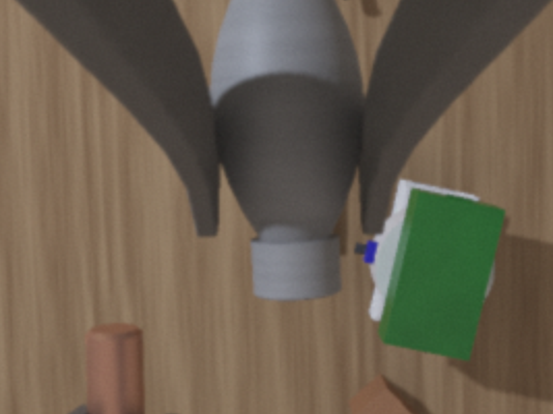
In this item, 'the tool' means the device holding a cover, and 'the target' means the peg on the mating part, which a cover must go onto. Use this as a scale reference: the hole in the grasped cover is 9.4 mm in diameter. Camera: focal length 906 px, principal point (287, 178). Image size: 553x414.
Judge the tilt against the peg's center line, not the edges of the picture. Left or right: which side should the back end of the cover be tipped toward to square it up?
Right
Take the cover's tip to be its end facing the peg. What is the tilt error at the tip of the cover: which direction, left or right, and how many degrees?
Right, 2°
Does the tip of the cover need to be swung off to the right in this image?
No.
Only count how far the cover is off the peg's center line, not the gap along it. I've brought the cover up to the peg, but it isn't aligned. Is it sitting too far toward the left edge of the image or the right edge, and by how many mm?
The right edge, 28.9 mm
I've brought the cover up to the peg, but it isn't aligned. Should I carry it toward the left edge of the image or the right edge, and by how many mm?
The left edge, 28.9 mm
